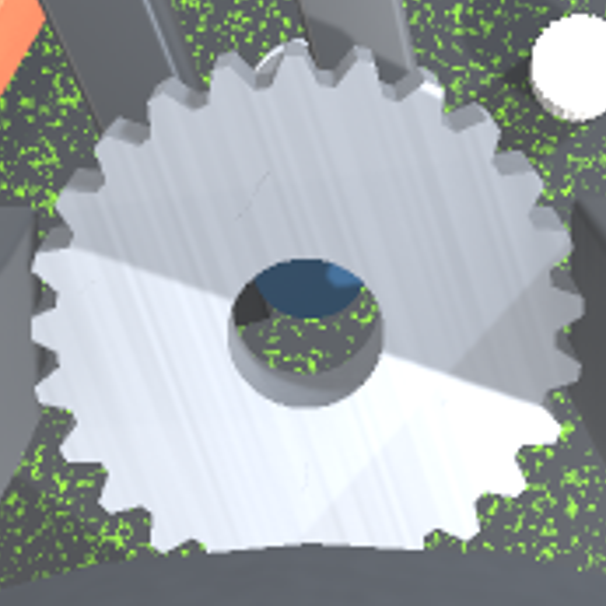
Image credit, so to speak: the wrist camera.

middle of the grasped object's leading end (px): (305, 303)
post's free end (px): (310, 263)
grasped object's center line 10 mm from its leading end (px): (305, 331)
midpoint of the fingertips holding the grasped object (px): (306, 303)
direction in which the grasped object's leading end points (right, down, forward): [0.00, -0.26, 0.96]

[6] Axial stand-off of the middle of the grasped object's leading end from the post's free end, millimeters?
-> Hard to tell from nearly end-on: roughly 5 to 24 mm. A look from the side would settle it.
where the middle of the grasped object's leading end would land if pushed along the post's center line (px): (304, 271)

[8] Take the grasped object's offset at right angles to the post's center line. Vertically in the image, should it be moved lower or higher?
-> Higher

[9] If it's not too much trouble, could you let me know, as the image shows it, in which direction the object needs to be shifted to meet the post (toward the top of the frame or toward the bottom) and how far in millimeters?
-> Toward the top of the frame, 1.0 mm

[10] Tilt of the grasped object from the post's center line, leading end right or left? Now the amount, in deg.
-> 0 degrees
